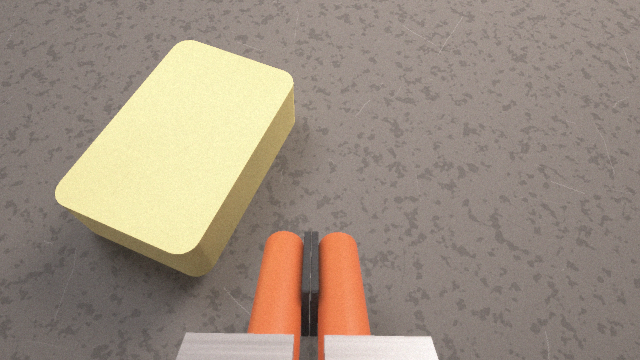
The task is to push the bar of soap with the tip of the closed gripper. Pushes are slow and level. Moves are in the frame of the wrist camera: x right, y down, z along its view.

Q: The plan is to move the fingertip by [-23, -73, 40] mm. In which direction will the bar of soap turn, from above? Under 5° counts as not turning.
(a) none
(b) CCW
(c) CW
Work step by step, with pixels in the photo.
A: The push goes from [311, 251] to [259, 63].
In the photo, it goes mostly up.
The center of mass is at [192, 149]. Projected to the push's height, it's at [187, 137].
The push's line passes right of the center of mass.
Pushing up, right of the center of mass, turns it counterclockwise.
Answer: b
